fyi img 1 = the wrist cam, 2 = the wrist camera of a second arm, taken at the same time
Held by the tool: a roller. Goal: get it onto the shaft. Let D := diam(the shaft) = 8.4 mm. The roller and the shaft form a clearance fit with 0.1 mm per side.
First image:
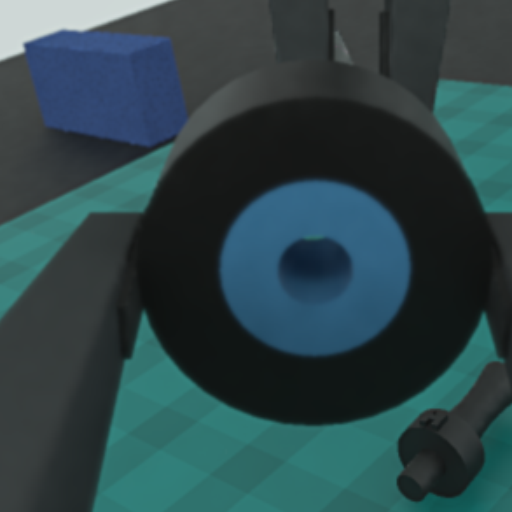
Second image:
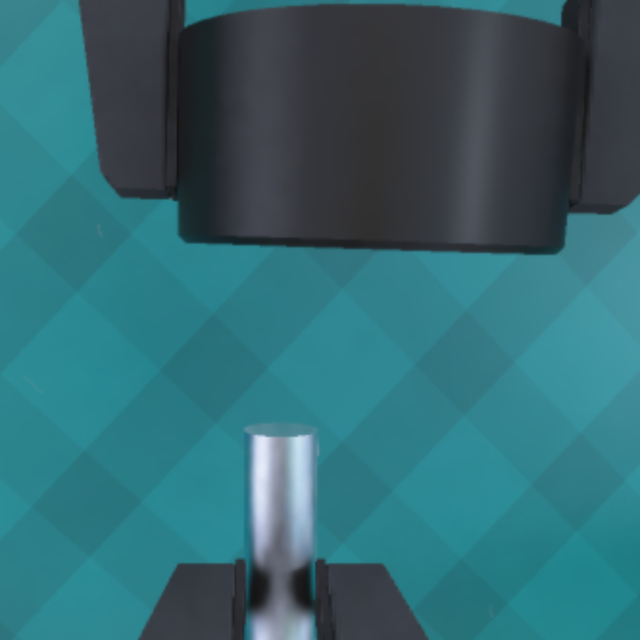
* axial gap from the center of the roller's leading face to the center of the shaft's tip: 20 mm
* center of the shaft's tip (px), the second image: [280, 429]
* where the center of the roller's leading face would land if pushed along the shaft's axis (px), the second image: [363, 434]
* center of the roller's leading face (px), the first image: [312, 209]
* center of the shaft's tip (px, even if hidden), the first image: [366, 182]
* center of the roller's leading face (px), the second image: [368, 248]
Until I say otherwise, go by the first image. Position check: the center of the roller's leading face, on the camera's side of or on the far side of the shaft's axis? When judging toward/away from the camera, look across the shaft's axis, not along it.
camera's side
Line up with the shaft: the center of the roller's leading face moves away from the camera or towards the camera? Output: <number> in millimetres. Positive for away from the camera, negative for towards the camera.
5
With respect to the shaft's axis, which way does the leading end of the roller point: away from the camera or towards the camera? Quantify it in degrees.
1 degree towards
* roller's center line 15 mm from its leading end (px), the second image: [376, 99]
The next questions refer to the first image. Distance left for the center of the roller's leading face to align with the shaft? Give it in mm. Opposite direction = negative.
-8
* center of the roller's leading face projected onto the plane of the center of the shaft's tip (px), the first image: [307, 166]
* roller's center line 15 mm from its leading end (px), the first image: [314, 253]
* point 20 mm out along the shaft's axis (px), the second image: [281, 249]
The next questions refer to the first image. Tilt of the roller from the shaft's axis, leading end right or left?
right
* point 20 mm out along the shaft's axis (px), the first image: [380, 225]
